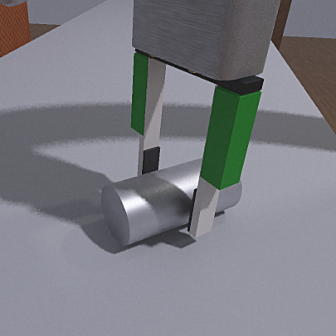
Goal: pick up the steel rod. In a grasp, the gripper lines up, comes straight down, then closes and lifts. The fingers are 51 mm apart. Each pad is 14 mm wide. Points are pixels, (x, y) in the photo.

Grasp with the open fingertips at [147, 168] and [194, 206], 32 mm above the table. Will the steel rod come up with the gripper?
No
